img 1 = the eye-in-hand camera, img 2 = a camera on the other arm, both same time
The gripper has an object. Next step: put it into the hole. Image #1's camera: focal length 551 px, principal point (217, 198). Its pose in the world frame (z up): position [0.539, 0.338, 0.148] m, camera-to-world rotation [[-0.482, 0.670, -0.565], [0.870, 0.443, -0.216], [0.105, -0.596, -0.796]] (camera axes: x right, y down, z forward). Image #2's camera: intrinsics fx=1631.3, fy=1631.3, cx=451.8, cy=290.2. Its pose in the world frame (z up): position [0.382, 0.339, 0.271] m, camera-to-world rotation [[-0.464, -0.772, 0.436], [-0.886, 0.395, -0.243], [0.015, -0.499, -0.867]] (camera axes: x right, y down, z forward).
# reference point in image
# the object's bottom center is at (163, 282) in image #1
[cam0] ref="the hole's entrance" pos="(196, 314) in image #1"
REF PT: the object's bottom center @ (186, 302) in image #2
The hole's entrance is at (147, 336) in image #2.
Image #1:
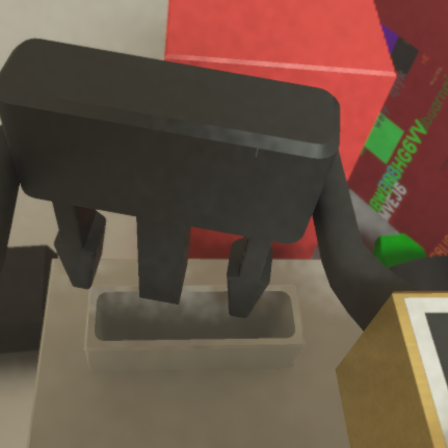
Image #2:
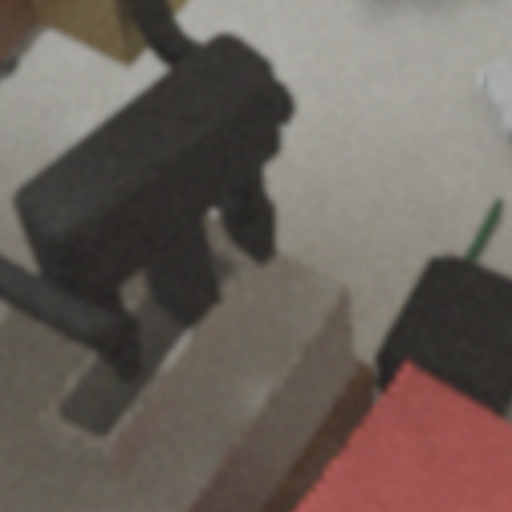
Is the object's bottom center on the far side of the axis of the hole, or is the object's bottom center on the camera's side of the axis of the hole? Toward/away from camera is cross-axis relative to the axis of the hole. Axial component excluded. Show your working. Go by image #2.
Image #2: bottom at (186, 302), hole at (147, 336)
Image #1: bottom at (163, 282), hole at (196, 314)
Let g be the gap along the axis, d the offset away from image #2's camera, and s the offset to the right in image #2
s ≈ 6.6 mm
In image #2 it looks 3.1 mm out along the axis: 0.5 g + 0.87 d - 0.02 s = 3.1
In image #1 it looks 4.2 mm out along the axis: 0.42 g - 0.78 d + 0.45 s = 4.2
Solving: g = 4.8 mm, d = 1.0 mm
So: far side
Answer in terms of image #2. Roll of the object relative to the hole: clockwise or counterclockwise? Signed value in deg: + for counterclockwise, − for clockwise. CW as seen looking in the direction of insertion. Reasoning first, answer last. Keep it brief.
Across its bottom, its midline runs from (110, 368) to (259, 239)
Matched to the hole, that would run from (127, 379) to (243, 228)
So it's rolled about 12° clockwise
So: -12
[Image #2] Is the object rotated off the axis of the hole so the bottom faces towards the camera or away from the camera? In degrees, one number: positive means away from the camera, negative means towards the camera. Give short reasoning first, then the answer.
Bottom at (186, 302)
30 mm back along its center line: (159, 185)
If it were straight, that would be at (157, 186)
The difference has a component of 0.8 px away from the camera
At about 6.48 px/mm, that's 0.8 / 6.48 = 0.1 mm
Its top leans asin(0.1 / 30) = 0° that way
So: 0
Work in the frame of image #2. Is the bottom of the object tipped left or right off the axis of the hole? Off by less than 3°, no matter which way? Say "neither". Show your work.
Bottom at (186, 302)
30 mm back along its center line: (159, 185)
If it were straight, that would be at (157, 186)
The difference has a component of 2.4 px right
At about 7.92 px/mm, that's 2.4 / 7.92 = 0.3 mm
Its top leans asin(0.3 / 30) = 1° that way, so its bottom points left
So: neither
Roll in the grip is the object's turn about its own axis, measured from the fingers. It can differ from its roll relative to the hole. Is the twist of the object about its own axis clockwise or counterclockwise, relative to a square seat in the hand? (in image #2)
clockwise
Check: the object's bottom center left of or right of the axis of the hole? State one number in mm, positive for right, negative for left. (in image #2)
6.6
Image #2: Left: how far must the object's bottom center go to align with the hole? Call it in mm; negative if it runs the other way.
6.6
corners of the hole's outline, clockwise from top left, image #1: (97, 291), (289, 290), (296, 338), (93, 341)
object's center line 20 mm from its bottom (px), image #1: (166, 212)
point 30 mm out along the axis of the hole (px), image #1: (214, 213)
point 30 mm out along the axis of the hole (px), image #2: (113, 226)
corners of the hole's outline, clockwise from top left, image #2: (188, 238), (237, 263), (103, 441), (53, 412)
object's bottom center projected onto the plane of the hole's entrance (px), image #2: (190, 318)
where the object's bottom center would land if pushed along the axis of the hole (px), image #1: (163, 295)
